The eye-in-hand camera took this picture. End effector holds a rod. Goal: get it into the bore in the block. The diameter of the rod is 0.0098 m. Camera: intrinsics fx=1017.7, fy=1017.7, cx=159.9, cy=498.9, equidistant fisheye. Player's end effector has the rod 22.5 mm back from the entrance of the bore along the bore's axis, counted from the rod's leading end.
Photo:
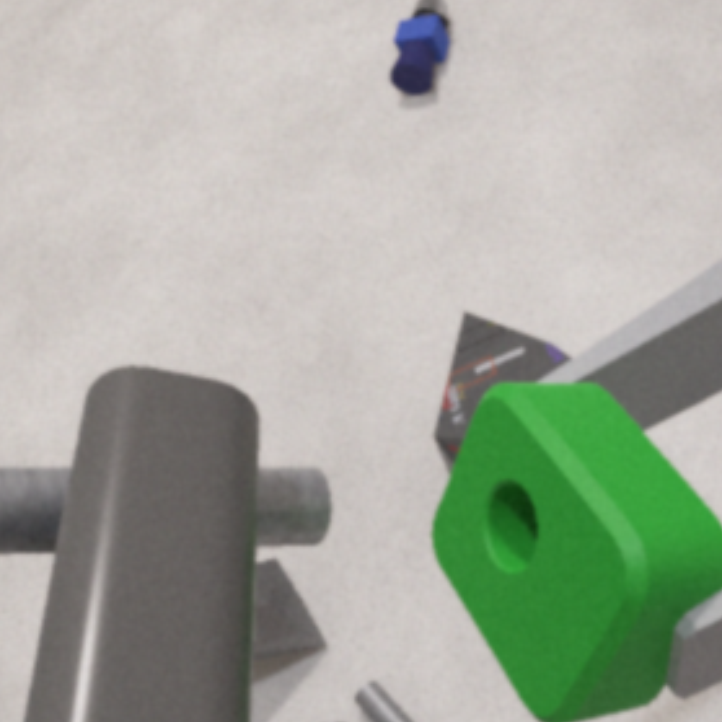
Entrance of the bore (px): [509, 526]
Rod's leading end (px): [313, 506]
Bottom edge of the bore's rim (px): [512, 569]
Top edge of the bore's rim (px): [505, 483]
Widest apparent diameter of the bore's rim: 87 px
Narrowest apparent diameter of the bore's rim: 50 px
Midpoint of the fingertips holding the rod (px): [151, 487]
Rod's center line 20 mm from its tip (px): [159, 508]
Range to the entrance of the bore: 12.9 cm
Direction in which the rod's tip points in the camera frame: [0.95, -0.01, 0.32]
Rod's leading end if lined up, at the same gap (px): [352, 541]
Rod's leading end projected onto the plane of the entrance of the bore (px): [464, 495]
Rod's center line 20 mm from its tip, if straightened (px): [158, 517]

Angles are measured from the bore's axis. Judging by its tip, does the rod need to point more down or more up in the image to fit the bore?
up

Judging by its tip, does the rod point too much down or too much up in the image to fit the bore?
down

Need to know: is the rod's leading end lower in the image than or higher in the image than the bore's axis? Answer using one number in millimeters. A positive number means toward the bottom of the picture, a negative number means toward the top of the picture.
-4.5

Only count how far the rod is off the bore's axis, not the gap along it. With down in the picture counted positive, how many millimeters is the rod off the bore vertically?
-4.5 mm

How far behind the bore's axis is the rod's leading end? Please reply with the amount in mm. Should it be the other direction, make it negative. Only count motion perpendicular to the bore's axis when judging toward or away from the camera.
9.7

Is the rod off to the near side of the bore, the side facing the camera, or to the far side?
far

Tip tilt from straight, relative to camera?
2° away from the camera.

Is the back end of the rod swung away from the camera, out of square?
No
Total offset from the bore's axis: 10.7 mm
